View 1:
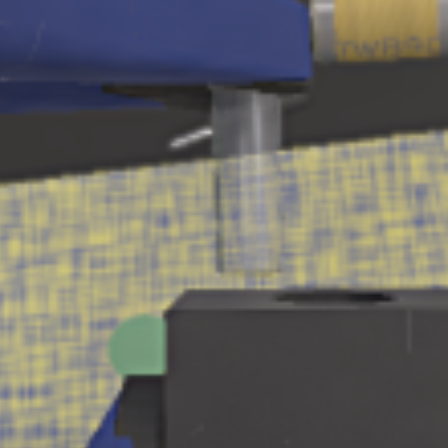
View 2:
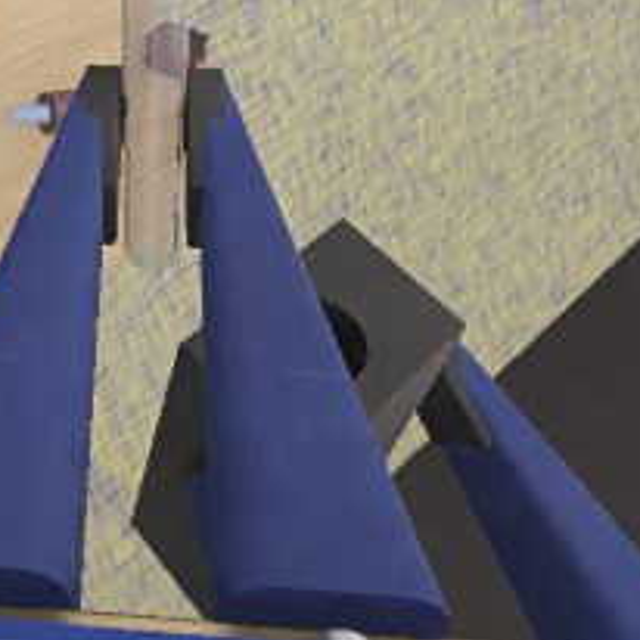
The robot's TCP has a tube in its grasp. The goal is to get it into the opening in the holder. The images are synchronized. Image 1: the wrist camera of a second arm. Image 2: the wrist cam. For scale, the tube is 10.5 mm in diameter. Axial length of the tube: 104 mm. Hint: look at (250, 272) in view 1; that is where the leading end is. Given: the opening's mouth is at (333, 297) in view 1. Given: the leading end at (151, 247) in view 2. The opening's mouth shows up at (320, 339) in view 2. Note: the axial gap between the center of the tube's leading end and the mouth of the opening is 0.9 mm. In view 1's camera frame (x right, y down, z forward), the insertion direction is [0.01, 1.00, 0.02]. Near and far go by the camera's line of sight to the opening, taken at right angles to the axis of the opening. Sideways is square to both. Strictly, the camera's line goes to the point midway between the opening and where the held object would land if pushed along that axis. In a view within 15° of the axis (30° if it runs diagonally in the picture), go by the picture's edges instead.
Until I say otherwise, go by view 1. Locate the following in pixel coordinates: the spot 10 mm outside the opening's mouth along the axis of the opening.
(333, 220)

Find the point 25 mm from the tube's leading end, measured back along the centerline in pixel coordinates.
(245, 113)

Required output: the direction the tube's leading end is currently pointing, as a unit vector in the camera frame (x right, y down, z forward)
[0.03, 0.99, -0.12]

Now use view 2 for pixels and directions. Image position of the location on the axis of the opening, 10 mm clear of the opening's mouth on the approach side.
(334, 308)

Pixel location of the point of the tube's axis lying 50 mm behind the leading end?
(154, 39)

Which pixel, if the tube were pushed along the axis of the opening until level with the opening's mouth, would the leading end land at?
(150, 250)

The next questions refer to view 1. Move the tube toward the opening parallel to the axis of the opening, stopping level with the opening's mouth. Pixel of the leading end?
(250, 278)

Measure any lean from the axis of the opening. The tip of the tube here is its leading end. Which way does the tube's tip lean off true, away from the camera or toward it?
Toward

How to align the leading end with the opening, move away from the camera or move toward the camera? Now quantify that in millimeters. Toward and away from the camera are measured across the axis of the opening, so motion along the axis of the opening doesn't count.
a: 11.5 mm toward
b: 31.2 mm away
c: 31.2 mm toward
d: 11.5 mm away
c

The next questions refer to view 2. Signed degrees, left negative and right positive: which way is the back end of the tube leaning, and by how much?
-7.8°

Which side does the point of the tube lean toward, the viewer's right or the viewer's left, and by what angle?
The viewer's right, 7.8°
